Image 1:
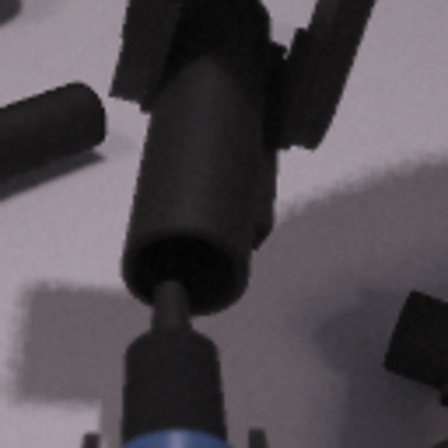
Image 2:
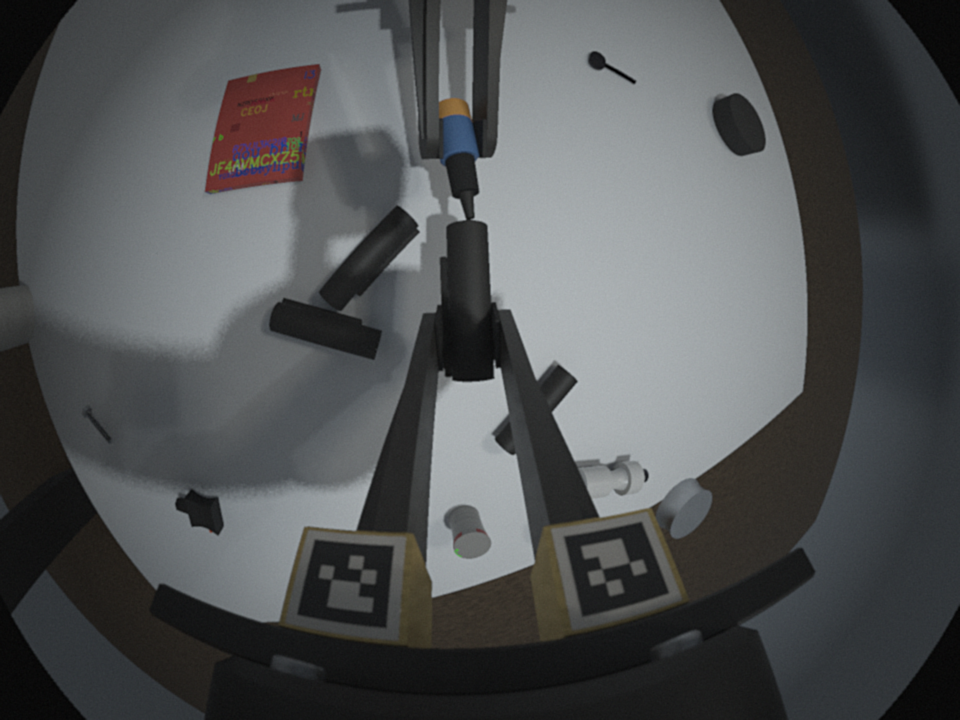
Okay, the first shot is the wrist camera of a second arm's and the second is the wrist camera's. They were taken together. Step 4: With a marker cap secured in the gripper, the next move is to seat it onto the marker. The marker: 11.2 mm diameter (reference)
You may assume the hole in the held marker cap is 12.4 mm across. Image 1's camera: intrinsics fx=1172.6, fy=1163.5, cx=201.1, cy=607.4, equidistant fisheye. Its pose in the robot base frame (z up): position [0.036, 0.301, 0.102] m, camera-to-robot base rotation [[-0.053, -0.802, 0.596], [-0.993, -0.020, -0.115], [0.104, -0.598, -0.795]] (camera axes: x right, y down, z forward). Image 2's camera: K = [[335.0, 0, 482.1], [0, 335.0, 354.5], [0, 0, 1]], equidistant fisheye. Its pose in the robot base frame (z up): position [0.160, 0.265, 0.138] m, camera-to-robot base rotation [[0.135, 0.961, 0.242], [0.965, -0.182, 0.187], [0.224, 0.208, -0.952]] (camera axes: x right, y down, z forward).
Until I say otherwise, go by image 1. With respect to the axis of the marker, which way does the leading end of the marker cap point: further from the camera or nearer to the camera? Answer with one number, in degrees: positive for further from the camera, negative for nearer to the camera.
-2

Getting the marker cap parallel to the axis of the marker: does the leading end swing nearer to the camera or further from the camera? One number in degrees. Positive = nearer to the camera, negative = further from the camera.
-2

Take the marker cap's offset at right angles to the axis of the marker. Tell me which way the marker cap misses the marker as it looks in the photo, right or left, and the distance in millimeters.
Right, 1.6 millimeters

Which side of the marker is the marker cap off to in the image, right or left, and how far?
Right, 1.6 mm

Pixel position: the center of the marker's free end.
(170, 291)

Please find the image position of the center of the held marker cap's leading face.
(184, 275)

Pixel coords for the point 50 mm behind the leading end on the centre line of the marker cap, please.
(219, 37)

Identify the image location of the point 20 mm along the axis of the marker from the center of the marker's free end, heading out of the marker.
(167, 174)

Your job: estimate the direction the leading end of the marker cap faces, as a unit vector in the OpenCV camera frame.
[-0.09, 0.87, -0.48]

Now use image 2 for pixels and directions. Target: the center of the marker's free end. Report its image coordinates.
(470, 218)

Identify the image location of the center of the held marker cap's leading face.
(466, 226)

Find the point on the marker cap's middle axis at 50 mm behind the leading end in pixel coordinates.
(473, 369)

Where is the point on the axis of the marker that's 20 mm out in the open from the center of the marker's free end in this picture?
(479, 272)

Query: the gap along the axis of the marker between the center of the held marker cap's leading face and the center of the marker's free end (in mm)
2.8 mm

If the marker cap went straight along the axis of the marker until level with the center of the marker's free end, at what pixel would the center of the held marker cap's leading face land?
(465, 219)

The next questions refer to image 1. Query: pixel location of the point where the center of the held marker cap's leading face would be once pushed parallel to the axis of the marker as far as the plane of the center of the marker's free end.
(184, 293)
